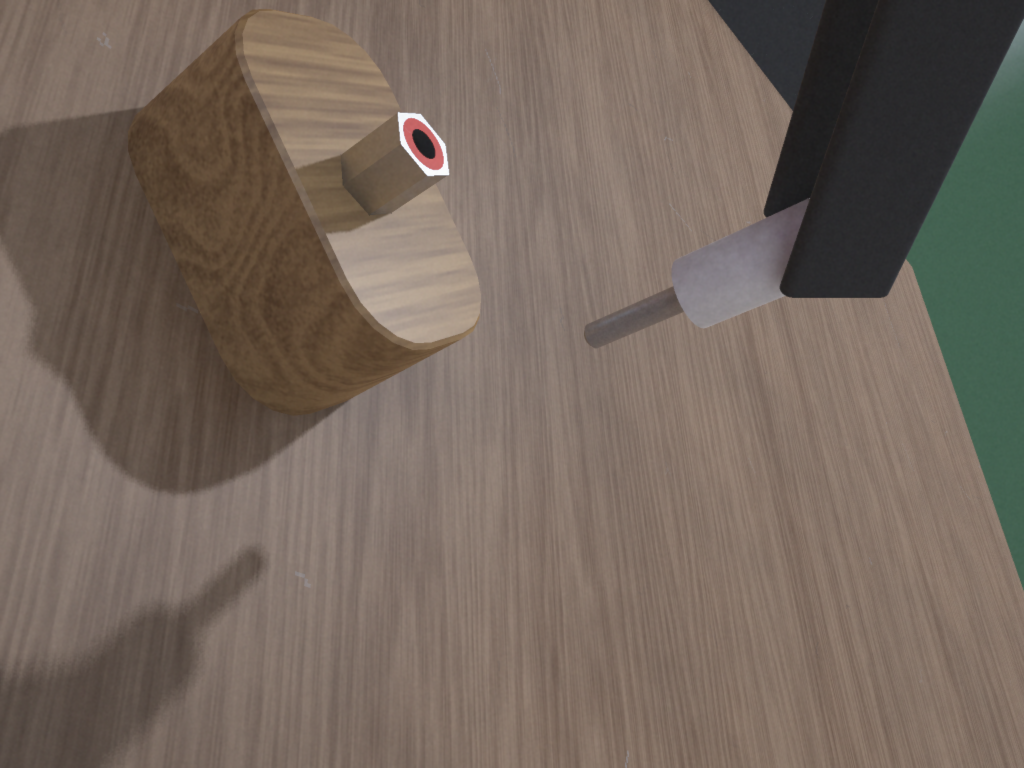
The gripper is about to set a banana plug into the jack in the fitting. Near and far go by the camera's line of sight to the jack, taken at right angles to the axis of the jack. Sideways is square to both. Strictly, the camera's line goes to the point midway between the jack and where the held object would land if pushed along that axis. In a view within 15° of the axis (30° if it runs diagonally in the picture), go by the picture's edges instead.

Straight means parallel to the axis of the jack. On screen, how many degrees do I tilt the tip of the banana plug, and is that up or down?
2.1°, down

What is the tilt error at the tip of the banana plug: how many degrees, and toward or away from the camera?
3.6° away from the camera

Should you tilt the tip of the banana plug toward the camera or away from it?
toward

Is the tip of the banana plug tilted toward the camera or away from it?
away

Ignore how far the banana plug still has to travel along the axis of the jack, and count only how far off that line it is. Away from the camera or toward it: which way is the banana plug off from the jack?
away

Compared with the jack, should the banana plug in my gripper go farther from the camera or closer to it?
It should go closer to the camera.

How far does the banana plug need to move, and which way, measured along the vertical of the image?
36 mm toward the top
